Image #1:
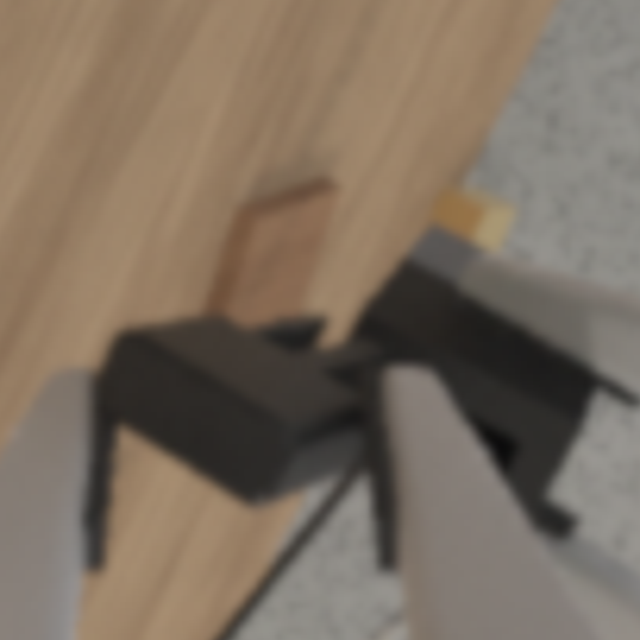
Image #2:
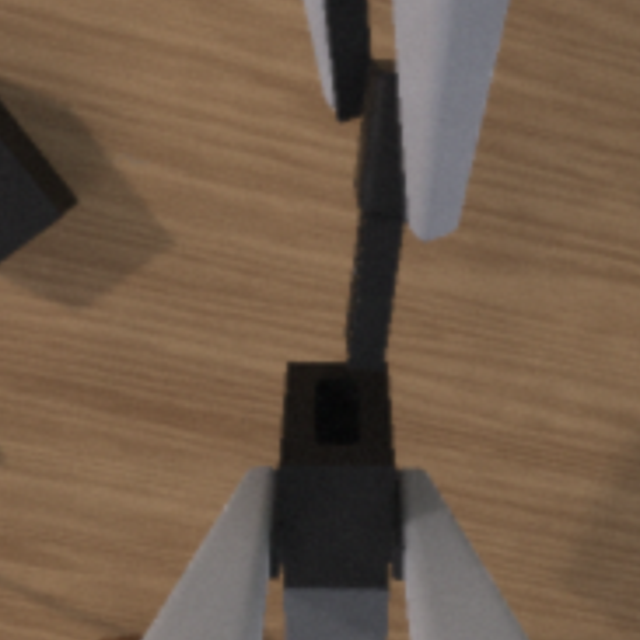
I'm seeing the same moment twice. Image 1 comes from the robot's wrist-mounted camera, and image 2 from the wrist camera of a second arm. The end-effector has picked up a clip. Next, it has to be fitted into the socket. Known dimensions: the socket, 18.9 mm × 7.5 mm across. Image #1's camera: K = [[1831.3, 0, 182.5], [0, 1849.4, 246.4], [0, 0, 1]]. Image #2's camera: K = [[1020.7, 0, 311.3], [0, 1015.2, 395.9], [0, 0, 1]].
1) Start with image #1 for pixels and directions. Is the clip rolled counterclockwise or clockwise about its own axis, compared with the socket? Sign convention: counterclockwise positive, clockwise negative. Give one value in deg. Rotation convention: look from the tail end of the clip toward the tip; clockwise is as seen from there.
1
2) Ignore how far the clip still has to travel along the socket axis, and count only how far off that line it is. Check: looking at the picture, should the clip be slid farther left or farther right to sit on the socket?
Farther right
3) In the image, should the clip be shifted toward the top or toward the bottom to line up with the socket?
Toward the bottom
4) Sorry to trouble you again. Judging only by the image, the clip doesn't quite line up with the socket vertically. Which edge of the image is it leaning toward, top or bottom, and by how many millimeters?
Top, 8.4 mm
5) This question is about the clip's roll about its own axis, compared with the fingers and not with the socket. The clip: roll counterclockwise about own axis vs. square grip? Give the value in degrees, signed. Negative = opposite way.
-27
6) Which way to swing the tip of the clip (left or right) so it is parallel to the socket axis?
left
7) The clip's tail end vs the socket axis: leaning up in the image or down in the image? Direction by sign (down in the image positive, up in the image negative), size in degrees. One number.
-10
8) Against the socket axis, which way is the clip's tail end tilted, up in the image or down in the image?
up
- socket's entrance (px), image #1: (438, 431)
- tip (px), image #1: (364, 367)
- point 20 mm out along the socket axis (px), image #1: (406, 490)
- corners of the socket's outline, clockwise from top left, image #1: (381, 368), (524, 442), (496, 494), (355, 420)
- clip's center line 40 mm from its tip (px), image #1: (222, 408)
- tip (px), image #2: (363, 352)
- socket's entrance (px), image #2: (337, 409)
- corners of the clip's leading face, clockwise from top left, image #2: (344, 334), (378, 338), (384, 371), (346, 367)
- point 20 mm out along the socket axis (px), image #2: (337, 307)
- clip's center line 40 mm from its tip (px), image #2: (394, 118)
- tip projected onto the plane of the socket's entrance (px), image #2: (362, 373)
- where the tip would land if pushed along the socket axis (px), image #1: (372, 356)
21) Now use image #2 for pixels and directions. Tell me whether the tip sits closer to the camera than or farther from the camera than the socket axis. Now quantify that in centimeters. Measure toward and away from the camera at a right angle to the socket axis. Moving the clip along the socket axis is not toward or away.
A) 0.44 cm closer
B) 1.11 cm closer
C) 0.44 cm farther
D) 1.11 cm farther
D
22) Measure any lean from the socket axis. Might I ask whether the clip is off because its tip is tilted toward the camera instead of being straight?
Yes
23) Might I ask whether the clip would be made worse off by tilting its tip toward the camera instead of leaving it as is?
Yes
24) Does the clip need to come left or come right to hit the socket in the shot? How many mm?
Left, 4.3 mm
